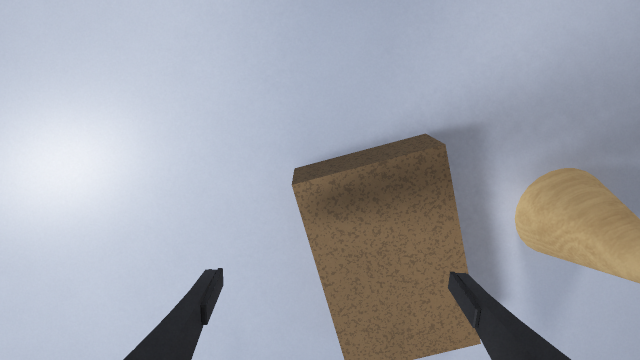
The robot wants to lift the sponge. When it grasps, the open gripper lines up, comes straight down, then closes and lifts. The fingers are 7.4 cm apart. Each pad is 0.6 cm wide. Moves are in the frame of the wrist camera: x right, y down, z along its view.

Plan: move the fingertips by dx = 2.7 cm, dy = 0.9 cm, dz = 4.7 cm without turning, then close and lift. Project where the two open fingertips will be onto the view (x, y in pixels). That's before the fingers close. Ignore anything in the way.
(310, 269) and (472, 271)

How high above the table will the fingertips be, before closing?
2.4 cm

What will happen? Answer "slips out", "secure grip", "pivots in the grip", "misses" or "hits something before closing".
secure grip

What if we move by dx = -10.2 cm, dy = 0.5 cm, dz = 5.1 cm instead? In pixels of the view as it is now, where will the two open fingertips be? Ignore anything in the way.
(29, 258) and (191, 260)

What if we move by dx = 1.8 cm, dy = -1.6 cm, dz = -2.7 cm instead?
(267, 241) and (553, 245)

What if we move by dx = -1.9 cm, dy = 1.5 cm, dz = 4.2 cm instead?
(203, 286) and (372, 288)

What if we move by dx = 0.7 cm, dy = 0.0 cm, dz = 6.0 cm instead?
(270, 244) and (422, 247)

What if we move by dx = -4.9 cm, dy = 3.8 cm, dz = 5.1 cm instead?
(143, 331) and (305, 332)

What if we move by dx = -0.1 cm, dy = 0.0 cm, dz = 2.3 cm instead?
(236, 261) and (425, 263)

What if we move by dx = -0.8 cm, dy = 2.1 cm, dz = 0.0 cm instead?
(197, 341) and (422, 343)

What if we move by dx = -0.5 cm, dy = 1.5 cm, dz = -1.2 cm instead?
(194, 339) and (444, 341)
